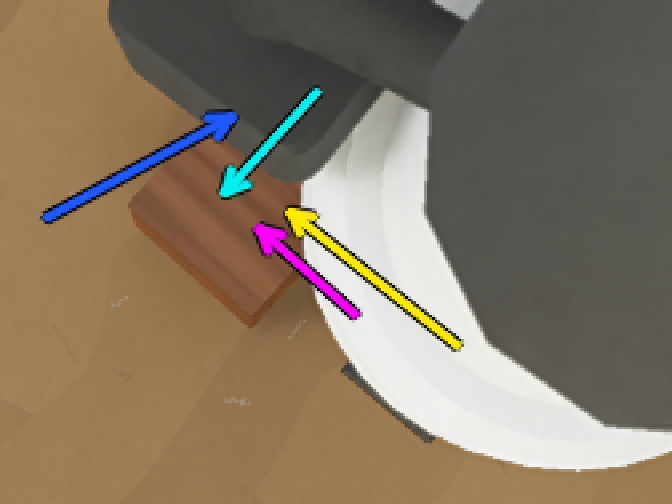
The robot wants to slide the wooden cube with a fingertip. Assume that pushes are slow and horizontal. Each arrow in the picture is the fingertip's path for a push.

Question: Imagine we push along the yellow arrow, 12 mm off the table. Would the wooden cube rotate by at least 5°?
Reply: Yes
